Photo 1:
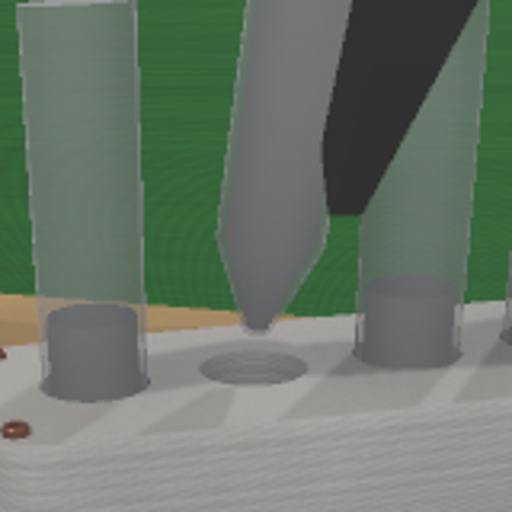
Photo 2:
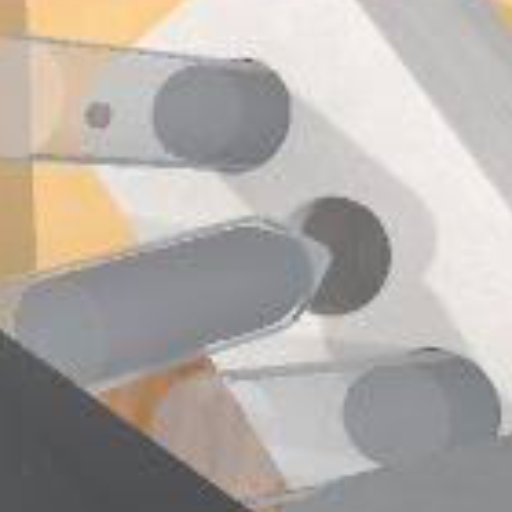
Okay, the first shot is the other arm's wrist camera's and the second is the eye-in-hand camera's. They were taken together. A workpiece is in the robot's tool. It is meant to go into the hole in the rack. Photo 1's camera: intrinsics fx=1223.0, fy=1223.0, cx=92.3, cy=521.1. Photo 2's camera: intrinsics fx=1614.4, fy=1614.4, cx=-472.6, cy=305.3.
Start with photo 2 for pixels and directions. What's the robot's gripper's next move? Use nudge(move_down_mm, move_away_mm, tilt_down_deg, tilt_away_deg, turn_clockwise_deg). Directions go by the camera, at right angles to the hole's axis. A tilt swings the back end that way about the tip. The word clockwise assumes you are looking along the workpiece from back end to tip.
nudge(-0.1, 1.1, -9, -4, 0)
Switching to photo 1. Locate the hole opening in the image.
[253, 367]
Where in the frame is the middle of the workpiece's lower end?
[256, 331]
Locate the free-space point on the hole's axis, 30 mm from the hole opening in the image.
[255, 172]
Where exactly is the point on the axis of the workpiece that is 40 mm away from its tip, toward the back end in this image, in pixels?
[297, 65]
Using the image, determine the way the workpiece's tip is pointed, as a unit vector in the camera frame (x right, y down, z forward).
[-0.07, 0.83, 0.55]
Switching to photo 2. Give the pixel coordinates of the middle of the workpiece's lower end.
[317, 257]
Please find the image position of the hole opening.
[329, 256]
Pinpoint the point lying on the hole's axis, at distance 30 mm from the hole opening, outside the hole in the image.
[215, 258]
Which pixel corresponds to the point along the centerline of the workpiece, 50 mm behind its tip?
[87, 325]
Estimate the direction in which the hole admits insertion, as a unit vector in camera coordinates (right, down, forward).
[0.80, -0.03, 0.60]
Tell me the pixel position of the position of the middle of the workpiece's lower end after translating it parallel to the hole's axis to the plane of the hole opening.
[336, 256]
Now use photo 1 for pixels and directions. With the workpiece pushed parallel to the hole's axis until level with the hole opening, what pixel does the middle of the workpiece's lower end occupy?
[255, 365]
